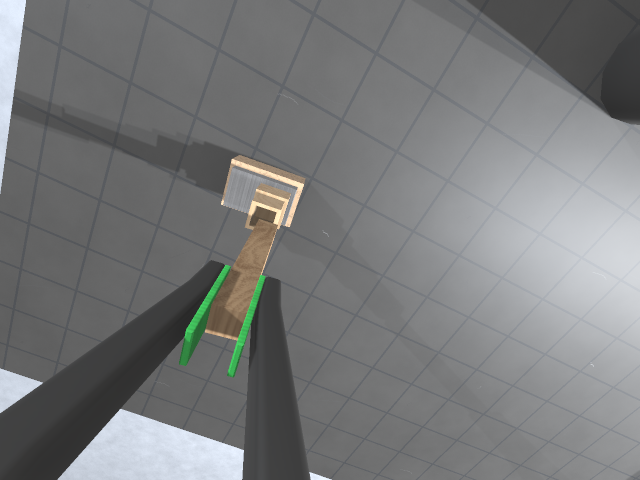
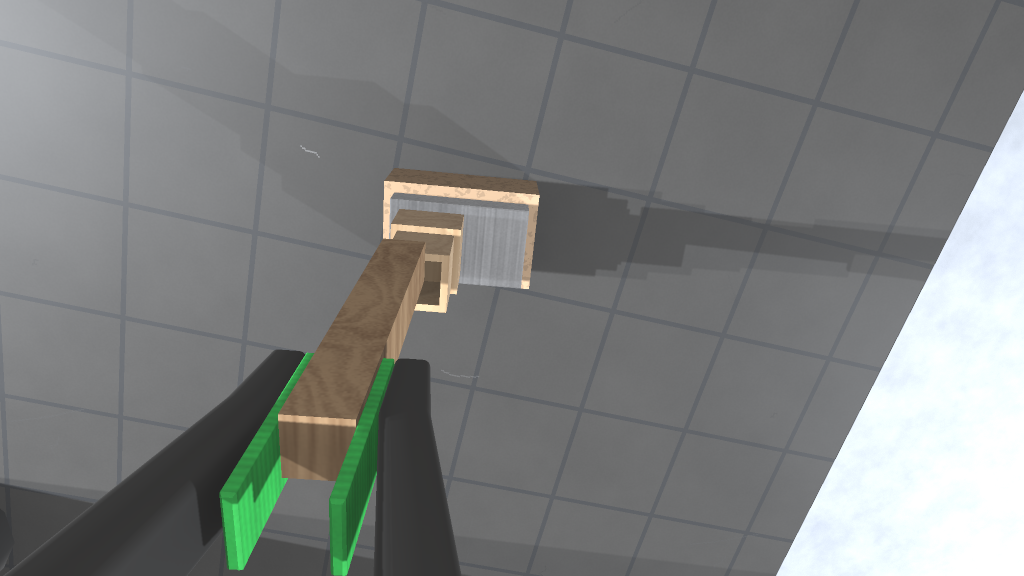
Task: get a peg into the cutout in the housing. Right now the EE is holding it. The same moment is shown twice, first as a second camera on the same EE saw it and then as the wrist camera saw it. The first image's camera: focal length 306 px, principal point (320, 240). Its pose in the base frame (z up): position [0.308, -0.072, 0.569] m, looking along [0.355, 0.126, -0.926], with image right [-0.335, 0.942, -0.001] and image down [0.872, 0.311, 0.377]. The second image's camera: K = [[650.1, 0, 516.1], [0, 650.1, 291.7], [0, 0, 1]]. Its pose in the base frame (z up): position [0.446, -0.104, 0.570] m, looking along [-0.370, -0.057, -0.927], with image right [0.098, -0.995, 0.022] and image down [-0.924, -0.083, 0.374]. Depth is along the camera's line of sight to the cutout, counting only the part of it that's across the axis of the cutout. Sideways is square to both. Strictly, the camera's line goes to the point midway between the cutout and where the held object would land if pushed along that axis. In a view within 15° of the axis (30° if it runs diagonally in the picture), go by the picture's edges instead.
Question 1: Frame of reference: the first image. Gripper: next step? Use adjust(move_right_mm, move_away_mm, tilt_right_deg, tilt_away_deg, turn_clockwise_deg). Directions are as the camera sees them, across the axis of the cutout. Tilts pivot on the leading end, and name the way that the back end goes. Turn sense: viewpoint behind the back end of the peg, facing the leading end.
adjust(-5.0, -5.9, -1, 0, 1)
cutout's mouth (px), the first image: (262, 218)
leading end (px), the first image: (266, 230)
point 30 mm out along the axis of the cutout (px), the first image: (252, 237)
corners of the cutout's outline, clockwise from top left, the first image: (254, 205), (276, 212), (270, 232), (248, 225)
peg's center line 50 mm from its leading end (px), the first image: (249, 268)
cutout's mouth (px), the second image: (417, 282)
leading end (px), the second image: (403, 260)
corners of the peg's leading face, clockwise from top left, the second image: (383, 238), (425, 241), (424, 281), (382, 277)
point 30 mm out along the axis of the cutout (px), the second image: (402, 325)
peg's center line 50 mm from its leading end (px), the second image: (369, 336)
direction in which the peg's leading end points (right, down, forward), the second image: [-0.01, -0.38, 0.93]
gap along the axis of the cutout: 0.0002 m
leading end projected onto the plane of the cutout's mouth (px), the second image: (403, 259)
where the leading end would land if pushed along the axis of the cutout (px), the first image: (266, 230)
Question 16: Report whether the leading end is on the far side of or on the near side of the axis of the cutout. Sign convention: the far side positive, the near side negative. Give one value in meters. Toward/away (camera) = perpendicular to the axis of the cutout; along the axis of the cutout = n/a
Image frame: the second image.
-0.0051
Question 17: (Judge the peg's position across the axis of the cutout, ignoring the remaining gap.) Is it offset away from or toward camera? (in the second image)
Toward
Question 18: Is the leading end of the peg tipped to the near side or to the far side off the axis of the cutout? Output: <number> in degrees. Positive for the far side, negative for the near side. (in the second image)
0
